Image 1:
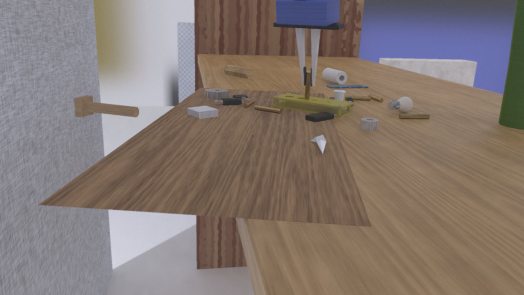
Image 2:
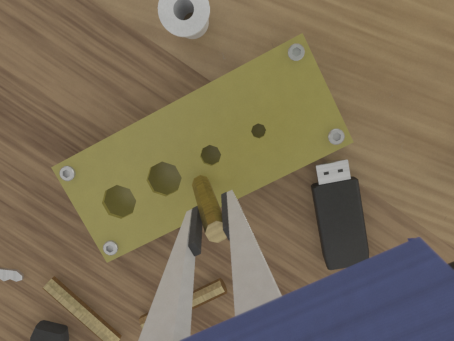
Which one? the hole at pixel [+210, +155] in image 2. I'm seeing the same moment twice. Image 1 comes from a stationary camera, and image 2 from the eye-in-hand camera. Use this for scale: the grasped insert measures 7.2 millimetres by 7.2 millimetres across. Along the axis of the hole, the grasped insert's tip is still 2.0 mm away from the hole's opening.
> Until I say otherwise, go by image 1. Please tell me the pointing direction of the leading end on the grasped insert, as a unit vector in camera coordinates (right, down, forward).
[-0.02, 0.85, 0.52]
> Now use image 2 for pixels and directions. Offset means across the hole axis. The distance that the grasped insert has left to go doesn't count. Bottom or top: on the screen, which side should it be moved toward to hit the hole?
top
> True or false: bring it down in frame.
False
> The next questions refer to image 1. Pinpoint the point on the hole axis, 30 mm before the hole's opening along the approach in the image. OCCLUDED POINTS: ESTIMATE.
[315, 80]
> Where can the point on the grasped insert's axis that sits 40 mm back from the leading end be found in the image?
[308, 74]
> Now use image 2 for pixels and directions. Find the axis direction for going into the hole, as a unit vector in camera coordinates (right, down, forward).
[0.05, -0.18, 0.98]
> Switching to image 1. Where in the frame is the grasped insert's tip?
[306, 98]
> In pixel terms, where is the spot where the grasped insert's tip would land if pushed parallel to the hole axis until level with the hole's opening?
[306, 100]
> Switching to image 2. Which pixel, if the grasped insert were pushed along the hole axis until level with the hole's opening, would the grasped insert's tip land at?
[201, 182]
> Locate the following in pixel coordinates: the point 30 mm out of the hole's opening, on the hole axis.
[203, 167]
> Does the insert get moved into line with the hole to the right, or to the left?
right
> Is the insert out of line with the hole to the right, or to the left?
left
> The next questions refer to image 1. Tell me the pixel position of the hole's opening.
[314, 100]
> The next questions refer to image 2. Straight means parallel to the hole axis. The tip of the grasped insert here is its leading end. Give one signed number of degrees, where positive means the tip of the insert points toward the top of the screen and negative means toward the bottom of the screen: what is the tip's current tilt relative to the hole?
8.1
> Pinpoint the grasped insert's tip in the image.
[201, 183]
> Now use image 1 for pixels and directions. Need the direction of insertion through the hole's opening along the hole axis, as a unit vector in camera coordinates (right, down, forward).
[-0.03, 0.96, 0.28]
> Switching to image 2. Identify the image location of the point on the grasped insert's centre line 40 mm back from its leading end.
[215, 225]
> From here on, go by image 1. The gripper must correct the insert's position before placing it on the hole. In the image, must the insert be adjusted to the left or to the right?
To the right
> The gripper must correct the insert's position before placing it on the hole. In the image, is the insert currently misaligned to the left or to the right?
To the left
